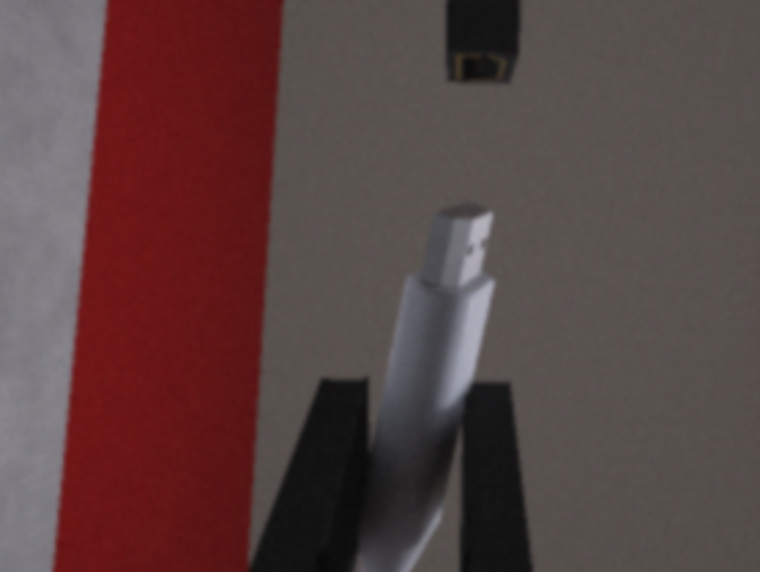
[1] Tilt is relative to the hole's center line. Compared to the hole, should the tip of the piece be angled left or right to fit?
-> Left.

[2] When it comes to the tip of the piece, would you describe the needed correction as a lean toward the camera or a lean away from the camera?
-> Away

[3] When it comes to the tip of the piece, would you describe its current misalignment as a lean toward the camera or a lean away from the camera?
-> Toward

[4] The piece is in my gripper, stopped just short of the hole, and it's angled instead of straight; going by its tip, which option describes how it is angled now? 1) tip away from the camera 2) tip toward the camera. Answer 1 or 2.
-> 2

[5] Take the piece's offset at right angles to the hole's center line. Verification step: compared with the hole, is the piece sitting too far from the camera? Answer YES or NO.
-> NO

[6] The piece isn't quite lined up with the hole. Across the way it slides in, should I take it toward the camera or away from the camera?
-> away

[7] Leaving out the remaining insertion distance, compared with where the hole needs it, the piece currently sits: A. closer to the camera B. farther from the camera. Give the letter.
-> A

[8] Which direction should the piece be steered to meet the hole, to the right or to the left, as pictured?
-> It should be steered to the right.

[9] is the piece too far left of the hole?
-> yes
